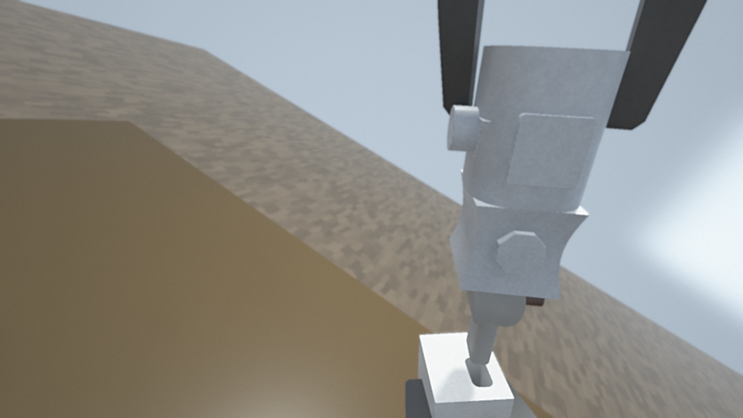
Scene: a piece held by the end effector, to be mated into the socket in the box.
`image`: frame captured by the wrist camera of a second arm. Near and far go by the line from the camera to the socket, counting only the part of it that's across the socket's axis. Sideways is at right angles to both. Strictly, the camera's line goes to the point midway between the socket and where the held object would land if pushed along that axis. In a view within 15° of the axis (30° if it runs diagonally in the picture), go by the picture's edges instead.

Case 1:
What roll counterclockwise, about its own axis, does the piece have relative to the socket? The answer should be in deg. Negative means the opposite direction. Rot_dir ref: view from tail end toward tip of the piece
-8
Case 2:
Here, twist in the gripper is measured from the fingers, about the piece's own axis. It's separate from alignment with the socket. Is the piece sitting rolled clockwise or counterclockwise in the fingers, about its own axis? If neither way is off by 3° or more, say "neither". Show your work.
Across its tip, its midline runs from (467, 350) to (486, 352)
Square in the fingers, that would run from (468, 347) to (486, 354)
So it's rolled about 21° counterclockwise
Answer: Counterclockwise
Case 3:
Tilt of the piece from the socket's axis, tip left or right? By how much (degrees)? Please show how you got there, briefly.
Tip at (477, 351)
50 mm back along its center line: (516, 186)
If it were straight, that would be at (498, 186)
The difference has a component of 17.4 px right
At about 4.78 px/mm, that's 17.4 / 4.78 = 3.6 mm
Its tail end leans asin(3.6 / 50) = 4° that way, so its tip points left
Answer: 4° left
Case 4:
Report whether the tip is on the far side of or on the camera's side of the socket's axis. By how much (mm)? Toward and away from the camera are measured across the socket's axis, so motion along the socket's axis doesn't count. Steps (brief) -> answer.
Tip at (477, 351), socket at (478, 371)
Gap along the axis ≈ 4.9 mm
Pushed straight in, it lands at (475, 363)
Its miss has a component of 6.6 px away from the camera
Scale that way ≈ 2.72 px/mm
Offset = 6.6 / 2.72 = 2.4 mm
Answer: 2.4 mm to the far side
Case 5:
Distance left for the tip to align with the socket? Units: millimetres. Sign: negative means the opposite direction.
-1.1
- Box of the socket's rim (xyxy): [465, 357, 492, 387]
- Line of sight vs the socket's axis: 43°
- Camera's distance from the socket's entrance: 11.3 cm
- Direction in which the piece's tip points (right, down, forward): [-0.05, 0.91, 0.42]
